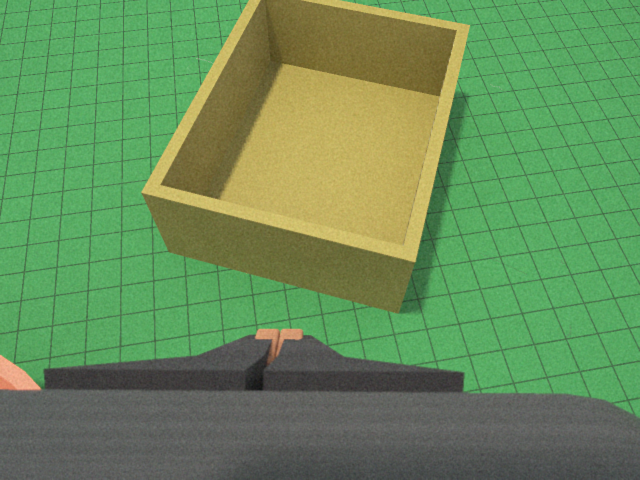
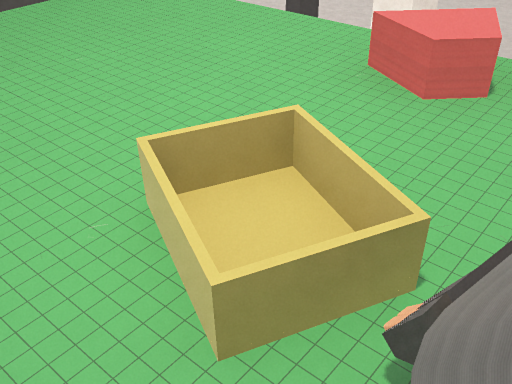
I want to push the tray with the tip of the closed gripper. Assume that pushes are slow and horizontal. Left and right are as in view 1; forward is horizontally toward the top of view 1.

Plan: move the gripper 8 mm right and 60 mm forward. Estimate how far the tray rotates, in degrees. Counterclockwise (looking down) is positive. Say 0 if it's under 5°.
0
